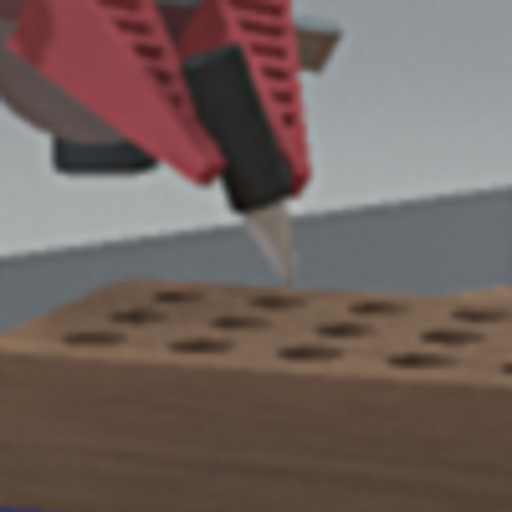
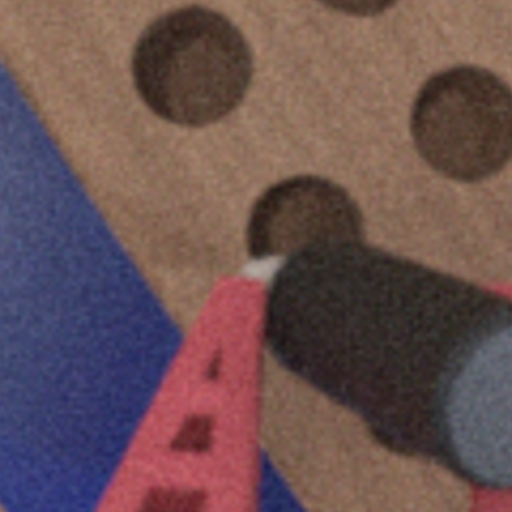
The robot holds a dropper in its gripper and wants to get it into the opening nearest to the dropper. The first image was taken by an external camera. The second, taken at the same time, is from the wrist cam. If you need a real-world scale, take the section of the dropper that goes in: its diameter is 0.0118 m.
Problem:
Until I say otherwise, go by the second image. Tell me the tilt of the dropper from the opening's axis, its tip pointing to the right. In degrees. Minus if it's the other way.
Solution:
-16
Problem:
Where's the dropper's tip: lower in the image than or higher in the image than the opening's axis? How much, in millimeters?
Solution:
lower, 4.1 mm
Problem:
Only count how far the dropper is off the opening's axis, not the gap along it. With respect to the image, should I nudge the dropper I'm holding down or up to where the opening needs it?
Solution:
up
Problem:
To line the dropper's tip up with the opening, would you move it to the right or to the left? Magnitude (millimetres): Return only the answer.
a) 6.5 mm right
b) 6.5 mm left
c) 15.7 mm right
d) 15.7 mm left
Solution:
a
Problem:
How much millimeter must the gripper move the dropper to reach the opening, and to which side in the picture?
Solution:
6.5 mm to the right
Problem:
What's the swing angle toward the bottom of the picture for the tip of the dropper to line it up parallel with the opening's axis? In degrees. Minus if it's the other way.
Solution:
+10
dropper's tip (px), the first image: (291, 284)
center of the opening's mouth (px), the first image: (279, 302)
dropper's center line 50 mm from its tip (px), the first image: (218, 79)
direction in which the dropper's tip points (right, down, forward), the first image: [0.31, 0.92, 0.25]
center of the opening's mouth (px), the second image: (305, 235)
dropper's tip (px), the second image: (253, 270)
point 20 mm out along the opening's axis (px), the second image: (335, 234)
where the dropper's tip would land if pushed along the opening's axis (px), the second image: (250, 270)
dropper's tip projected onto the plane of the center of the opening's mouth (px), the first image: (291, 296)
